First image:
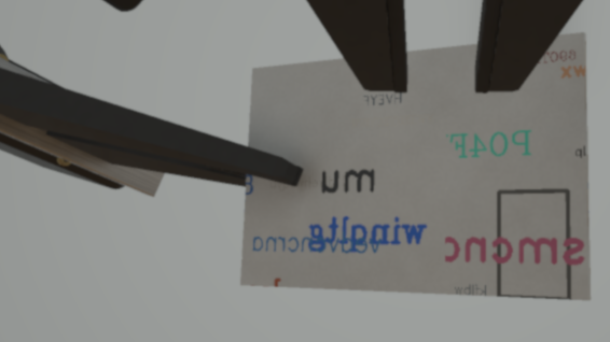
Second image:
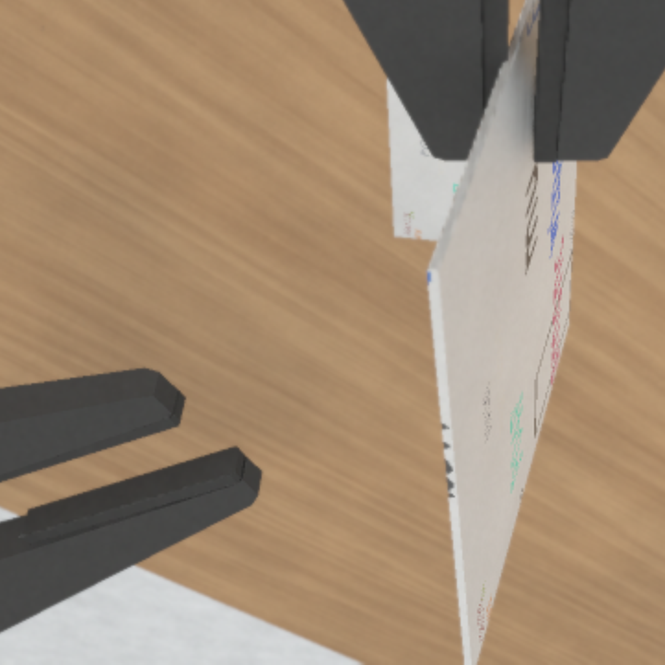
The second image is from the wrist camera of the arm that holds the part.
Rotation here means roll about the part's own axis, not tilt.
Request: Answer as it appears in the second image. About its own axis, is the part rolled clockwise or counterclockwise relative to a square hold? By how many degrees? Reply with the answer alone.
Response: 14 degrees clockwise

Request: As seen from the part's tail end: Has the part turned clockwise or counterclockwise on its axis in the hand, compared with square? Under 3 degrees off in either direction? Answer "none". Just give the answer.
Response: Clockwise

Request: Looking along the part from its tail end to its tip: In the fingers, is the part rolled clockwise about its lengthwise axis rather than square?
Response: Yes
